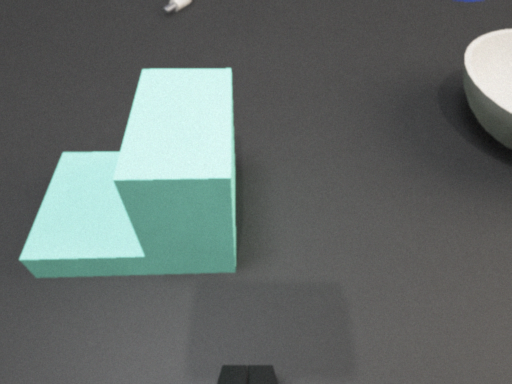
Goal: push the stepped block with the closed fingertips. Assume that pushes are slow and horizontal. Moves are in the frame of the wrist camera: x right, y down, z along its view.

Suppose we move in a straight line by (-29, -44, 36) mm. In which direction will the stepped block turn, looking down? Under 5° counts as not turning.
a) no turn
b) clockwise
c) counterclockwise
a

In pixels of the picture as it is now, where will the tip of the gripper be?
(180, 232)

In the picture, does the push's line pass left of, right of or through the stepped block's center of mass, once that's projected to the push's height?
Through it
